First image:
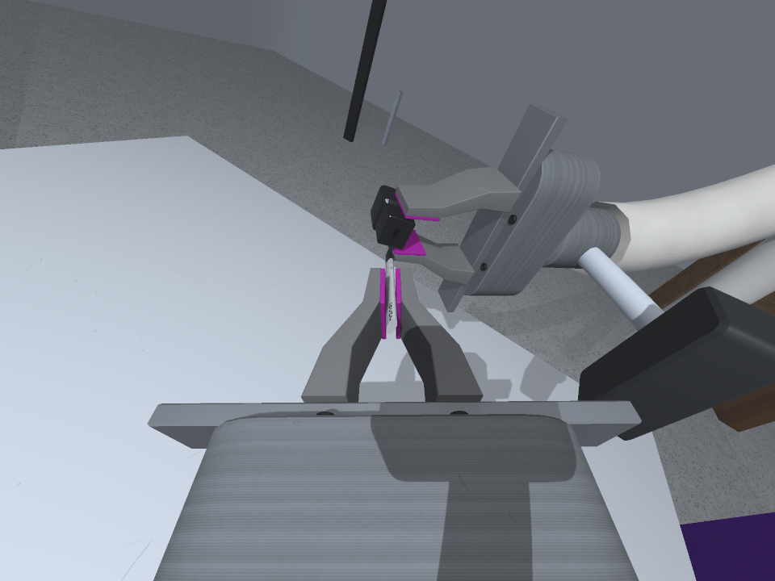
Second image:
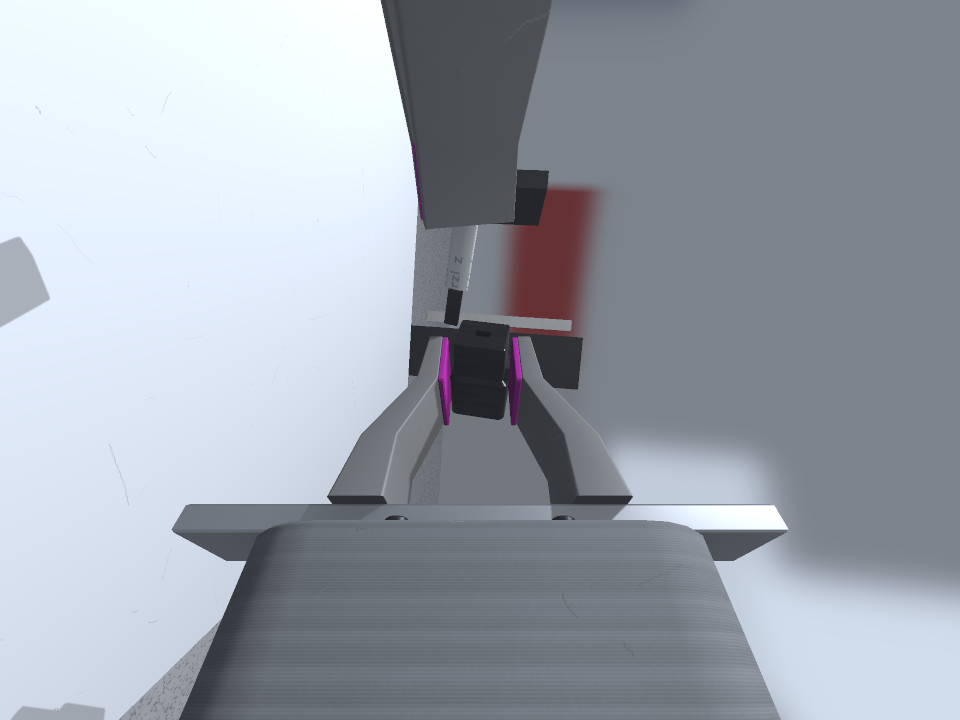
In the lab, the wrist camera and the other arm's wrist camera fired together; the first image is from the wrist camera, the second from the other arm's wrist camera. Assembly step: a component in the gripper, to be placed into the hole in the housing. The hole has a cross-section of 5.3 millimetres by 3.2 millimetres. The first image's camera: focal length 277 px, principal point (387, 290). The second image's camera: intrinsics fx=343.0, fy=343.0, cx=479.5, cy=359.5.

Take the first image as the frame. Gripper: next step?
Tilt the component's rear end 4° right and 11° away from the camera, pivoting on its leading end. Turn it 2° clockwise, as seen from its rear end. Shift the component 5.9 mm right and 9.0 mm toward the camera. Then push it straight in.

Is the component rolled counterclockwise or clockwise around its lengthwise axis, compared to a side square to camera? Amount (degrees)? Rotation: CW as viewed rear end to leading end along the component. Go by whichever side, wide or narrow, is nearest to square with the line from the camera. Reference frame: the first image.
Can't tell exactly from this view: somewhere between 42° clockwise and 10° clockwise. A closer look or another angle would help.

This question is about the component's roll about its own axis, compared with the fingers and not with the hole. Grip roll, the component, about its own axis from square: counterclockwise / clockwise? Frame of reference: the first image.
clockwise
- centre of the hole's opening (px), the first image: (396, 233)
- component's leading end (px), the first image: (388, 253)
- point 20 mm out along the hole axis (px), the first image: (401, 257)
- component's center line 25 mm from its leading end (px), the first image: (389, 277)
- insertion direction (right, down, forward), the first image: [-0.11, -0.70, 0.70]
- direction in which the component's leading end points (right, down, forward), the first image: [-0.01, -0.57, 0.82]
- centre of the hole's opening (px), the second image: (482, 333)
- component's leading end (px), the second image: (451, 323)
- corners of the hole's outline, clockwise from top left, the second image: (475, 330), (491, 332), (489, 337), (474, 335)
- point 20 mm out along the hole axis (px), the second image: (484, 279)
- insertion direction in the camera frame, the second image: [-0.02, 0.77, 0.64]
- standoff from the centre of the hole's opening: 2.8 mm
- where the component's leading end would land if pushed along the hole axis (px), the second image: (451, 330)
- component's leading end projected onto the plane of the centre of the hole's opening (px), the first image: (388, 249)
